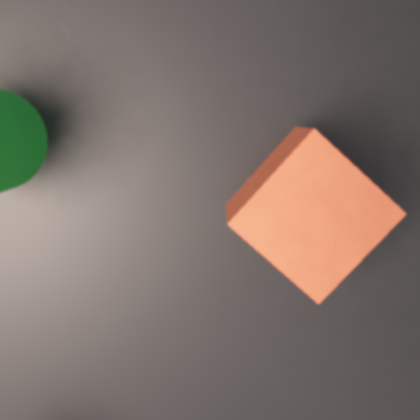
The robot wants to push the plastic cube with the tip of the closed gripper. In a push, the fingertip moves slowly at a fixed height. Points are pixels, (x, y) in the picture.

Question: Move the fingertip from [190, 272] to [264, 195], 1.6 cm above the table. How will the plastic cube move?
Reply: It slides, and turns clockwise by about 30° (seen from above).
